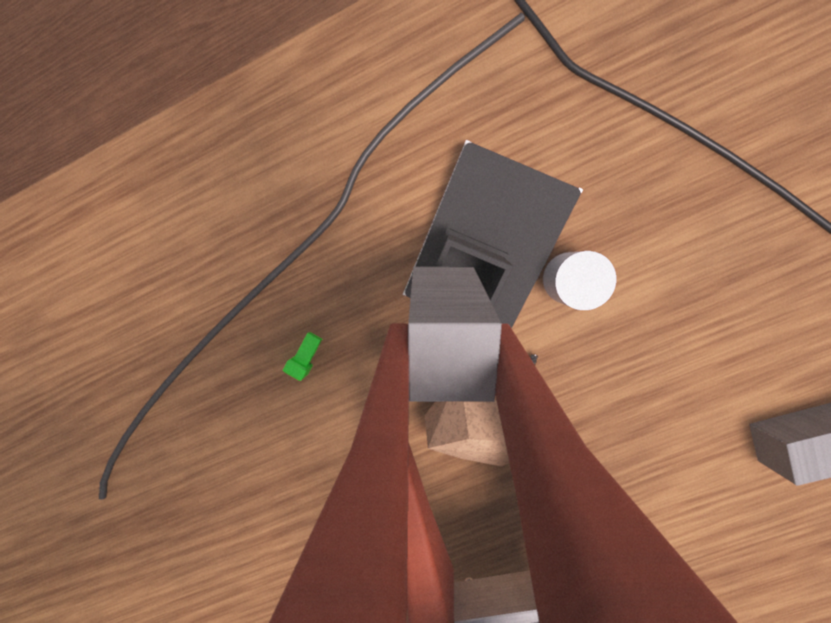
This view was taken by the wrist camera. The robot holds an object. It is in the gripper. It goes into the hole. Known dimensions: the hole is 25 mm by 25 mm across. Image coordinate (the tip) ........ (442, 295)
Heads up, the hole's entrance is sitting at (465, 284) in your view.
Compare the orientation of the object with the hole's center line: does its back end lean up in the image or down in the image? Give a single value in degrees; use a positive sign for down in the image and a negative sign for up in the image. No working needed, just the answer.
7
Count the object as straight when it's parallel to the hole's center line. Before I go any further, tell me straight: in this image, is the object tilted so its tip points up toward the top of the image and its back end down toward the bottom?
Yes
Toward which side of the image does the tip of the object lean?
Left
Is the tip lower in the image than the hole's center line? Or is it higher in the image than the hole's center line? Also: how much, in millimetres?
lower, 3 mm
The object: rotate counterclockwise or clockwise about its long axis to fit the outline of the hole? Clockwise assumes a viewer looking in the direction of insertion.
clockwise
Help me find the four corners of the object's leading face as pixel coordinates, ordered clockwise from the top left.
(413, 266), (473, 267), (470, 322), (413, 321)
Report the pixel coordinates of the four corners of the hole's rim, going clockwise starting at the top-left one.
(450, 245), (505, 269), (480, 321), (427, 299)
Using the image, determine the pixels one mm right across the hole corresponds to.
2.4
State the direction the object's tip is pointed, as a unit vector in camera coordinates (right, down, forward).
[0.02, -0.36, 0.93]
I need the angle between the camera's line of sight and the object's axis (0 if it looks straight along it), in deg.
19 degrees
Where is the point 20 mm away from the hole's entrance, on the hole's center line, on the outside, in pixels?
(466, 294)
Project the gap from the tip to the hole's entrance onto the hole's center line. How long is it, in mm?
Unclear when looking along the axis: probably 4 to 22 mm. A look from the side would help.
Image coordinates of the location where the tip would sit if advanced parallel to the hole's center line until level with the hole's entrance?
(443, 290)
